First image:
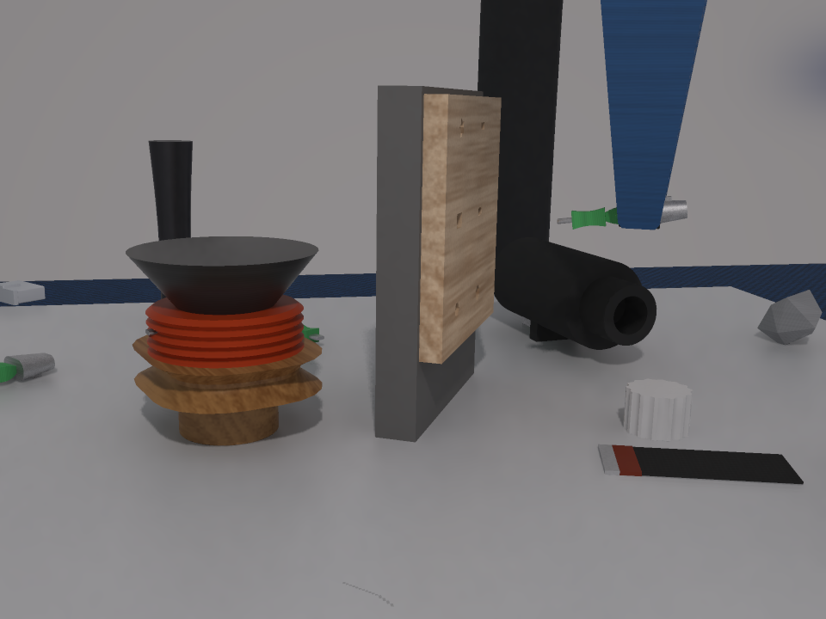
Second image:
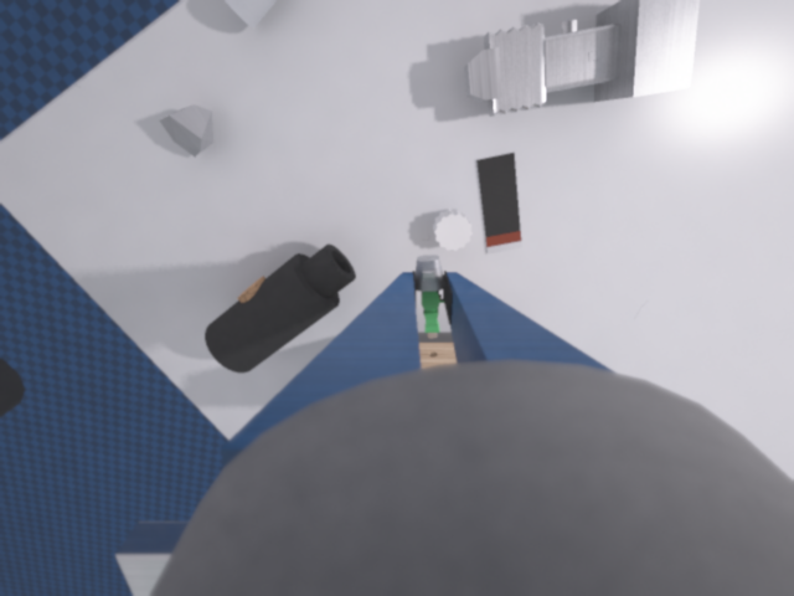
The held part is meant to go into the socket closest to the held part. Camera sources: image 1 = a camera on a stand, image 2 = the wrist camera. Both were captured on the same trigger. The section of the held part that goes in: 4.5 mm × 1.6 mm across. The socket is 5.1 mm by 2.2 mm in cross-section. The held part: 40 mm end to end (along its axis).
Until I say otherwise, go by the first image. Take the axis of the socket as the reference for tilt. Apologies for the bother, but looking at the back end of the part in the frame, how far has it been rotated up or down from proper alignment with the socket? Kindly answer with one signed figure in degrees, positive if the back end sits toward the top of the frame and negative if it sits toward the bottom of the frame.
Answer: +8°

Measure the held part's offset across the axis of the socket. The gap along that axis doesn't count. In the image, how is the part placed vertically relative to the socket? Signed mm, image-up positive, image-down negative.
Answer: -2.0 mm

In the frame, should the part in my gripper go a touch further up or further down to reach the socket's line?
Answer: up

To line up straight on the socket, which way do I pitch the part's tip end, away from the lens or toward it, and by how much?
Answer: Away from the lens, 4°

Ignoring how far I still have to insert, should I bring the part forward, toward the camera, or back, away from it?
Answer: I should bring it forward.

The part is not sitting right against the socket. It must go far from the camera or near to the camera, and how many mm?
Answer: Near to the camera, by 2.9 mm.

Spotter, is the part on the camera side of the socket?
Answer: No
